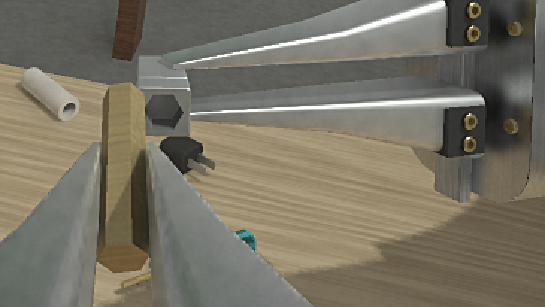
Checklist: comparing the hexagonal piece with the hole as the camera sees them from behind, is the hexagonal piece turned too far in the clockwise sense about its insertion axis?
No
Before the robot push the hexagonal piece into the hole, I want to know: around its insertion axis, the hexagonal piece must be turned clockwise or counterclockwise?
Clockwise
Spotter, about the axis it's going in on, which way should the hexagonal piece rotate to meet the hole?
Clockwise
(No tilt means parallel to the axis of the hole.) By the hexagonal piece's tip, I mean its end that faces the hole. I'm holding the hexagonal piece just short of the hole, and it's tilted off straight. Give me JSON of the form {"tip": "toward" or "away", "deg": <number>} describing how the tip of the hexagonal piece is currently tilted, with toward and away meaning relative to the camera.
{"tip": "toward", "deg": 30}
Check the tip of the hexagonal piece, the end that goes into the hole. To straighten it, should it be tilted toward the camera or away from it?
Away from it
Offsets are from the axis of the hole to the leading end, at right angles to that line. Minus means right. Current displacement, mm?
10.7 mm
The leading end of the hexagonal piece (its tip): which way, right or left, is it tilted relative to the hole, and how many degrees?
Left, 2°
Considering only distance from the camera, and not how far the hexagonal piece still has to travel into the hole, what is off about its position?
It is too close to the camera
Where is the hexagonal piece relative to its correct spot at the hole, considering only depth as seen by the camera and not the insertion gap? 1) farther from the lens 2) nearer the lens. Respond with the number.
2
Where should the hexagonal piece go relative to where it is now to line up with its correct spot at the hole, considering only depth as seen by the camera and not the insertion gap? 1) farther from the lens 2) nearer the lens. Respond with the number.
1
